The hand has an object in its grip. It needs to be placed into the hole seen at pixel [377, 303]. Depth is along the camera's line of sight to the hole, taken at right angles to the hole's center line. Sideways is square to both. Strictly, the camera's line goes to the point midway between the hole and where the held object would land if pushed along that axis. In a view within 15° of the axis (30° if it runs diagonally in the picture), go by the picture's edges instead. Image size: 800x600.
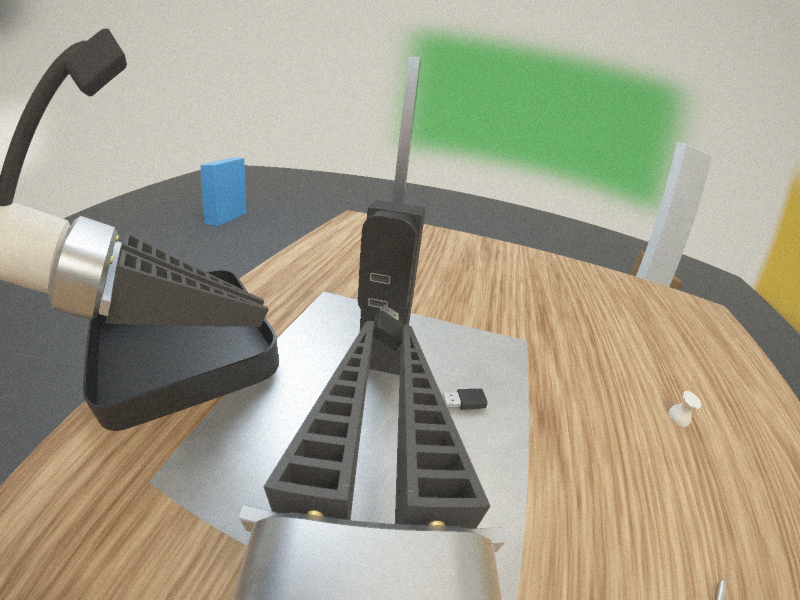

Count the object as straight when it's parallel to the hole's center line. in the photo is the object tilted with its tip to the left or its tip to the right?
left

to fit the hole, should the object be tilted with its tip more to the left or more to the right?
right

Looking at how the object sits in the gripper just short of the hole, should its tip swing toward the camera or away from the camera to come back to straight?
Its tip should swing 6.4° toward the camera.

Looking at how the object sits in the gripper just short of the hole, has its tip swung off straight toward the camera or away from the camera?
Its tip has swung 6.4° away from the camera.

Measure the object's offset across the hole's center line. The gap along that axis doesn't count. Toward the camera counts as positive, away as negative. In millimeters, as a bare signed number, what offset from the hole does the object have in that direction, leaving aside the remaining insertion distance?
5.9

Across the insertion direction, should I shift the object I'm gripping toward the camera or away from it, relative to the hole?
I should shift it away from the camera.

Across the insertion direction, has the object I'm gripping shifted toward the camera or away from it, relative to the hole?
It has shifted toward the camera.

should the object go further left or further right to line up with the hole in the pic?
further left

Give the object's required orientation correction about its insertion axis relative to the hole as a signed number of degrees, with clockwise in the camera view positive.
-30.4°

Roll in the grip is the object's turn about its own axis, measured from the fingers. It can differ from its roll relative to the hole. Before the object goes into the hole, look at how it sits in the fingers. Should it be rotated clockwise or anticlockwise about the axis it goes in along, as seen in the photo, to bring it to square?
It should be rotated anticlockwise.

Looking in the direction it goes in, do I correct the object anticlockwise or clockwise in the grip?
anticlockwise
